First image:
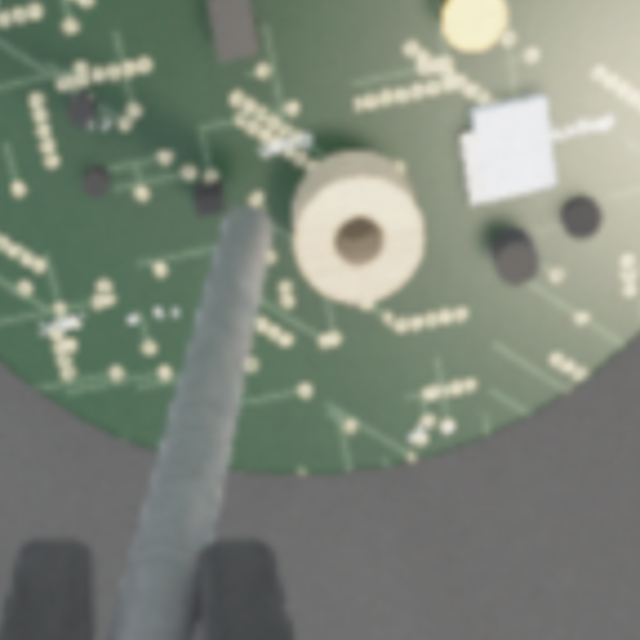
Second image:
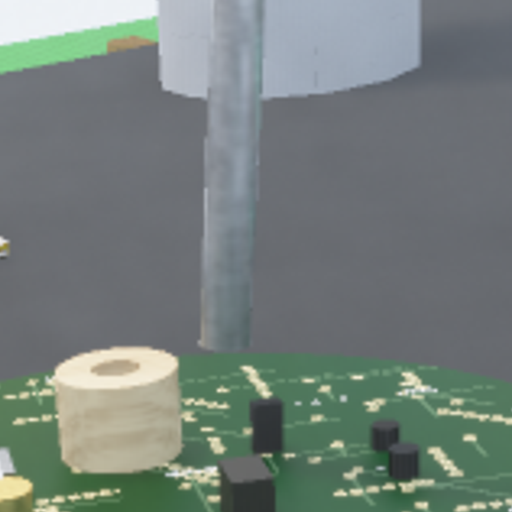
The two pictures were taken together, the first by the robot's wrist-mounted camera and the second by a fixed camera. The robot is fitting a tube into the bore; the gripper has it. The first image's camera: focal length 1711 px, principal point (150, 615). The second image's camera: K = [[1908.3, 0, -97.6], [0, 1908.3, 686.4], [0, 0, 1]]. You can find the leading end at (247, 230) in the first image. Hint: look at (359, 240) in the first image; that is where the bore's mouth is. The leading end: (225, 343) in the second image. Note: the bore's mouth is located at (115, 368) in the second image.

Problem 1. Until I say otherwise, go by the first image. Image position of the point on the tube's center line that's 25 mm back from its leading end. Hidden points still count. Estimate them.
(230, 300)

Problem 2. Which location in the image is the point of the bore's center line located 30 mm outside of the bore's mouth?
(376, 330)

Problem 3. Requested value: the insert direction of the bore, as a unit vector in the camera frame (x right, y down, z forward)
[0.04, -0.51, 0.86]

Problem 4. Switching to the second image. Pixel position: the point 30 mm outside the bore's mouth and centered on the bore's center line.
(98, 131)

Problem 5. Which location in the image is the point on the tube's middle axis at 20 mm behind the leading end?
(231, 183)

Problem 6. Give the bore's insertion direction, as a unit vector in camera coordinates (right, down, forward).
[0.12, 0.88, 0.46]

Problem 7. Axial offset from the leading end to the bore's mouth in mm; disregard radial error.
3.0 mm

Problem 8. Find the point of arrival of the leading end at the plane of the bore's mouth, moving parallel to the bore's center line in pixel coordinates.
(226, 366)

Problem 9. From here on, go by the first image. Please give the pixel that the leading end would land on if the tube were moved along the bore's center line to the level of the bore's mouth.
(246, 222)

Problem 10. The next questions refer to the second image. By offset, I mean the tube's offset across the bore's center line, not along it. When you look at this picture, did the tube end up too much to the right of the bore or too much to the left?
right

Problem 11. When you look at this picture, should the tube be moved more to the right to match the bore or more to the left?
left

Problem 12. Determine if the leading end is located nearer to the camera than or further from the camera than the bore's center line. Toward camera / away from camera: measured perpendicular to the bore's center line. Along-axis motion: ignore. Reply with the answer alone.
Nearer

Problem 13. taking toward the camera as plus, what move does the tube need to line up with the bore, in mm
-2.9 mm

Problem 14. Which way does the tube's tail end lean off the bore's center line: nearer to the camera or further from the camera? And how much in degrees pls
1° nearer
